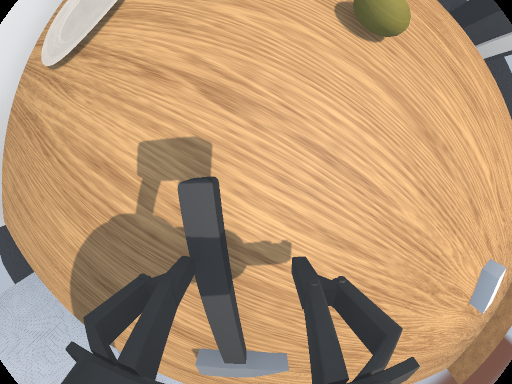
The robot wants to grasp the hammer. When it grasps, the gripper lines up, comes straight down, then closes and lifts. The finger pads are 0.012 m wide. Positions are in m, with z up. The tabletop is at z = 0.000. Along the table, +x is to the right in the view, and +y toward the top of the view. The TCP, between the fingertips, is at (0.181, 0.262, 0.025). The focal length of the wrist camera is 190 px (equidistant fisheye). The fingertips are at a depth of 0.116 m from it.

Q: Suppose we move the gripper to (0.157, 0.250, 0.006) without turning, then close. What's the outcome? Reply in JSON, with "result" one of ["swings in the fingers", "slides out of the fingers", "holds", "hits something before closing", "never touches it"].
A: {"result": "swings in the fingers"}
